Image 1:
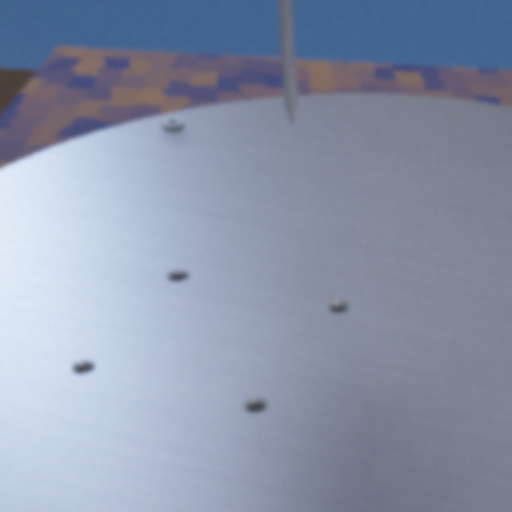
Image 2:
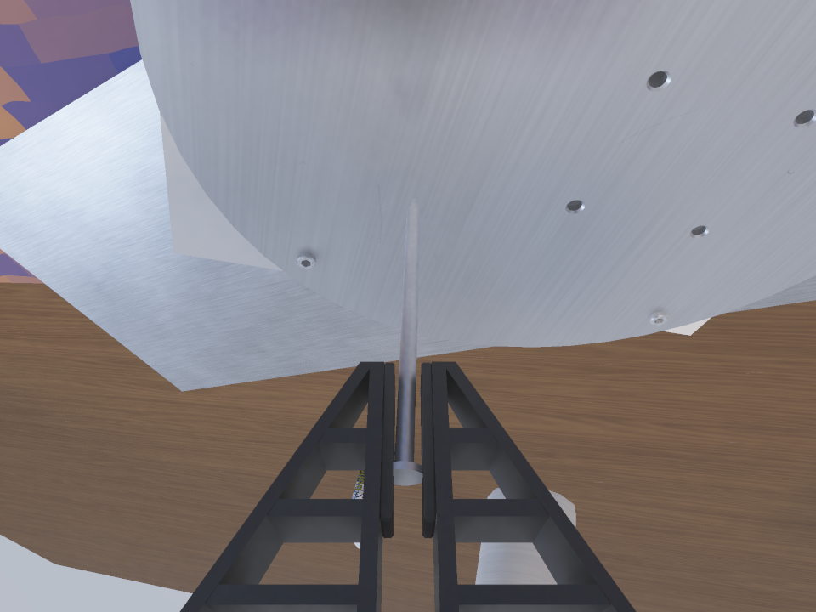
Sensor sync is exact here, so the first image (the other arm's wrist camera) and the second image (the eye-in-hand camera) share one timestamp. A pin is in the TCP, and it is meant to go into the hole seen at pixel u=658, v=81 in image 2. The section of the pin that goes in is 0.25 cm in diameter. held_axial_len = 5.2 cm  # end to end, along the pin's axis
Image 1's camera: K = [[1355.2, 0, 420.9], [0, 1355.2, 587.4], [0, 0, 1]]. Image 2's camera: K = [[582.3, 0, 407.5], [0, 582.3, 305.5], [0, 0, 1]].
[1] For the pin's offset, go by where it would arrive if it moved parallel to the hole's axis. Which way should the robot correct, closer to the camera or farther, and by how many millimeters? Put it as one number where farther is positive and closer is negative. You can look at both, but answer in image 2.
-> -0.7 mm
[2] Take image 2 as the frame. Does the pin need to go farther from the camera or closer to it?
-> Closer to the camera, by 0.7 mm.
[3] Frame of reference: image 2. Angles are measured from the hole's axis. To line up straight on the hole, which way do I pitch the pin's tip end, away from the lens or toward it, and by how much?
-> Toward the lens, 2°
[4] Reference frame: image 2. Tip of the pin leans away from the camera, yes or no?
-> Yes
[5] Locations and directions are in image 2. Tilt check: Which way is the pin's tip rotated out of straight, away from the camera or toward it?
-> The tip is rotated 2° away from the camera.
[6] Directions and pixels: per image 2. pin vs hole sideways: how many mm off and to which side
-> 44.7 mm, left
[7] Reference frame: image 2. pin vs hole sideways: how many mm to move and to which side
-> 44.7 mm, right
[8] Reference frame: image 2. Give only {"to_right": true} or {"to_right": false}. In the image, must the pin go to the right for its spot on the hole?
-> {"to_right": true}
